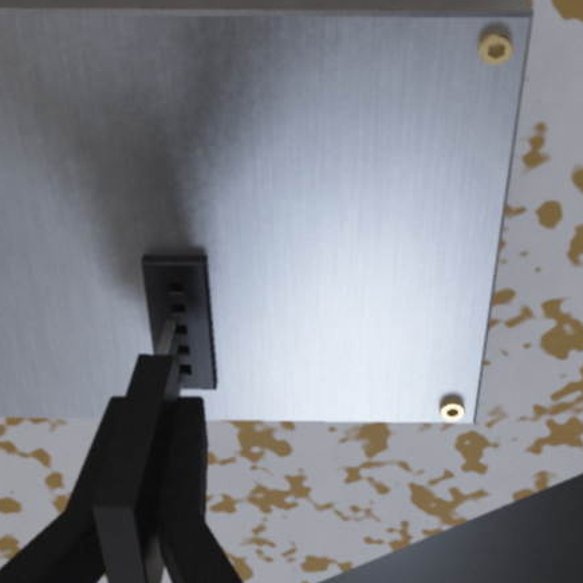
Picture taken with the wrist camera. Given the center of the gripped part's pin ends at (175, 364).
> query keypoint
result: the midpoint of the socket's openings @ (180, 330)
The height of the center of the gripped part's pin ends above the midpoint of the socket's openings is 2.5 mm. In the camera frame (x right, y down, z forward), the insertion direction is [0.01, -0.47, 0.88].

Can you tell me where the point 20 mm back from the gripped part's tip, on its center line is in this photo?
(151, 457)
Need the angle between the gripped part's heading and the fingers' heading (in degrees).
2
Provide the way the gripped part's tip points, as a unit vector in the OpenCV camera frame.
[0.04, -0.47, 0.88]
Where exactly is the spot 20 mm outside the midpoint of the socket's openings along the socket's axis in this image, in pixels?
(159, 419)
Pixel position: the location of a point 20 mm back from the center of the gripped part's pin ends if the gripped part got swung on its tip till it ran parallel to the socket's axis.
(154, 457)
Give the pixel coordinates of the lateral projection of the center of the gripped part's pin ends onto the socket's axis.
(178, 340)
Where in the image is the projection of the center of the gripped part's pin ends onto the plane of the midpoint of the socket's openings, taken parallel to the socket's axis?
(177, 353)
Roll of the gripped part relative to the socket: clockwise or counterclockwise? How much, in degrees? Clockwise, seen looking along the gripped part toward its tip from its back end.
0°
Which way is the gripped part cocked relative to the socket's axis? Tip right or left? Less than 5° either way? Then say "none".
none
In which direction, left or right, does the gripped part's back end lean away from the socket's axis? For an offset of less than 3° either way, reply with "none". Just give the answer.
none
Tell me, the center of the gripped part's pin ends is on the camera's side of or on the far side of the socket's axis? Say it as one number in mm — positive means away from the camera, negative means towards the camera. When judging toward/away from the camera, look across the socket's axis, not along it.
6.0
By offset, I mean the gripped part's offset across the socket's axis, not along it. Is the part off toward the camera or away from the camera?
away from the camera
